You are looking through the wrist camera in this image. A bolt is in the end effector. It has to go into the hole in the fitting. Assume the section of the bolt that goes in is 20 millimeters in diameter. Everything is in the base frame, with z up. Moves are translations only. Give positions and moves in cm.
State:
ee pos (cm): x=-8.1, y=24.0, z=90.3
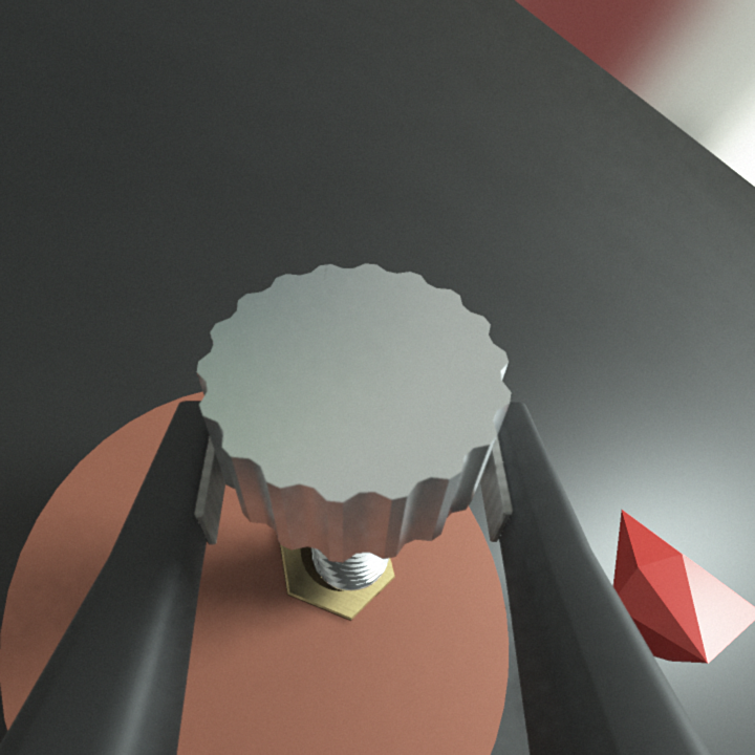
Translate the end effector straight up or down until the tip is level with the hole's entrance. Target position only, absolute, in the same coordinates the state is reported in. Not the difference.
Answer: x=-8.1, y=24.0, z=89.9
